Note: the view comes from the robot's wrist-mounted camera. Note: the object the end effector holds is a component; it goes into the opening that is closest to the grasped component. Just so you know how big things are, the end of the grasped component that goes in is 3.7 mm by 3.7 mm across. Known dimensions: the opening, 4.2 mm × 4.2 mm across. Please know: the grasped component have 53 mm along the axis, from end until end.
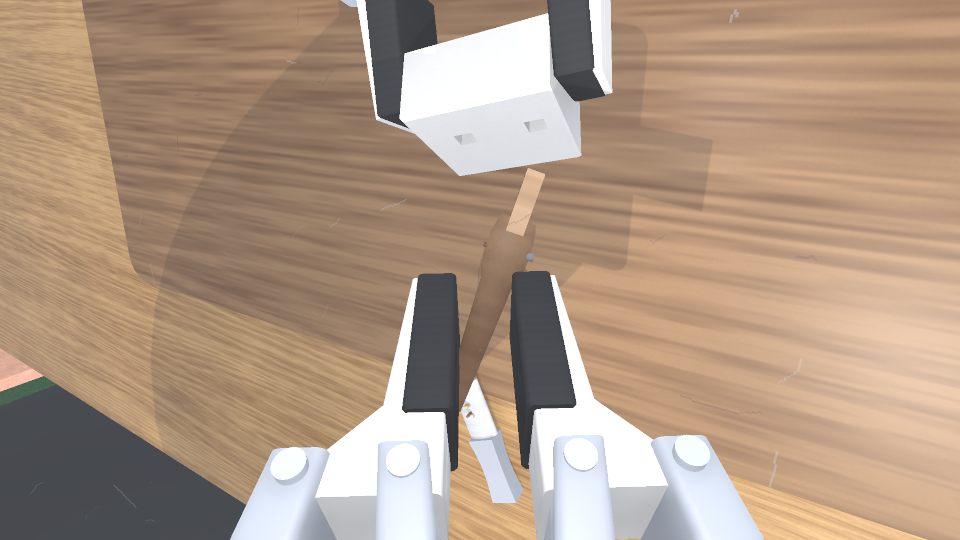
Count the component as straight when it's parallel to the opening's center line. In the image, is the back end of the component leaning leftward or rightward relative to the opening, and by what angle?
Leftward, 20°
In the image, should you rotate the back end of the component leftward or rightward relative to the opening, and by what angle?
Rightward, 20°
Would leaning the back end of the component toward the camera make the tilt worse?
No
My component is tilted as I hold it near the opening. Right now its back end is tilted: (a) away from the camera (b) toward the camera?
a
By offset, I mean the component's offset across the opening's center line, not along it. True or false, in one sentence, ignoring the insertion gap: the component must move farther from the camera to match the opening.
True, it must move farther from the camera.
